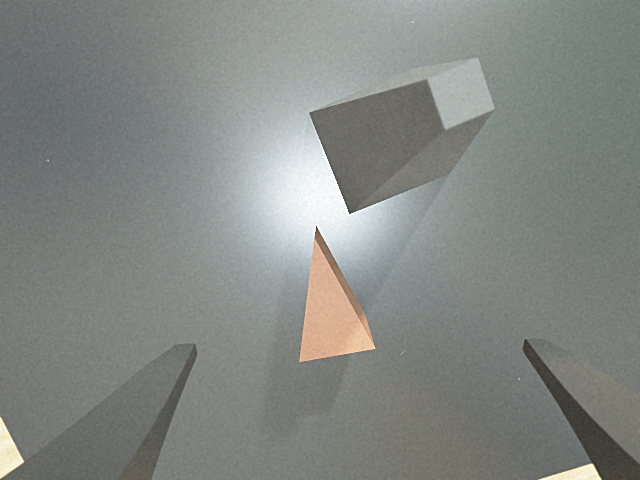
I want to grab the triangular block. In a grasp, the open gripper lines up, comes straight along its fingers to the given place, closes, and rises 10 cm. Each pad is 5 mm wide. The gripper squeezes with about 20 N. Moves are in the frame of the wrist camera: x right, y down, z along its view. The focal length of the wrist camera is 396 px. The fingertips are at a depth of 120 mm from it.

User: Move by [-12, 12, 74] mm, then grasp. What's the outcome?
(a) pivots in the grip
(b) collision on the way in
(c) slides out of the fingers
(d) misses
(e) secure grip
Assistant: e
